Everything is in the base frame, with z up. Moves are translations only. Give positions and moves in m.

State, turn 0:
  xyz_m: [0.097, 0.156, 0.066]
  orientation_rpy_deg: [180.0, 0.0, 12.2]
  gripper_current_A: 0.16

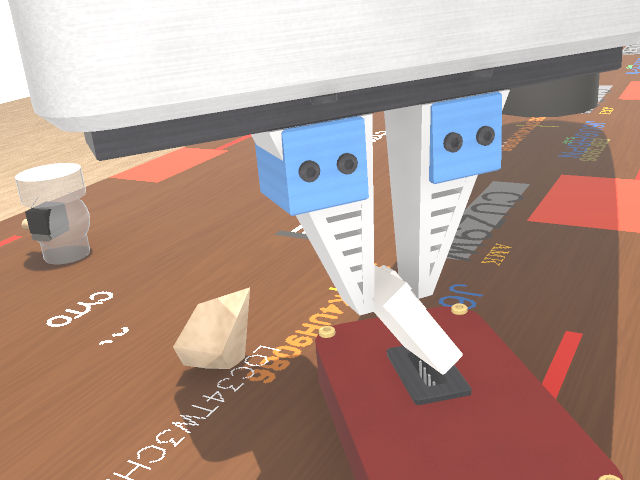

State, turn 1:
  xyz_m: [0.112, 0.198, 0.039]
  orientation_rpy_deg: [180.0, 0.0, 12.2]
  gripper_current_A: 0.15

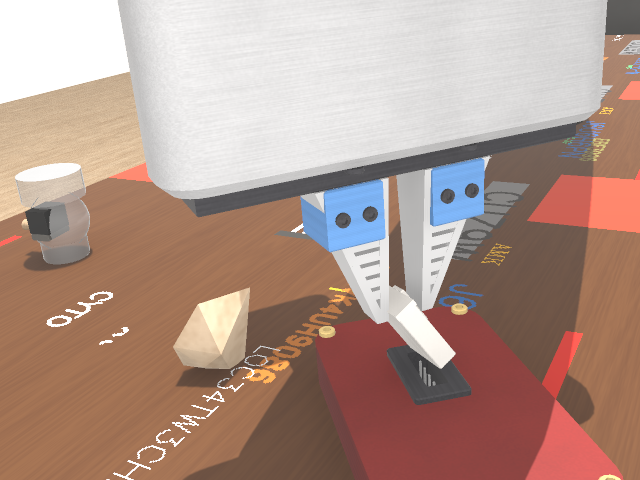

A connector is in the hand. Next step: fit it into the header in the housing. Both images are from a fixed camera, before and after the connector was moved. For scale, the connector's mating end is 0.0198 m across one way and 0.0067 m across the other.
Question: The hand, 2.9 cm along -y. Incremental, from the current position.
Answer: [0.000, -0.029, 0.000]
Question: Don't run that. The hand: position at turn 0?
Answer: [0.097, 0.156, 0.066]
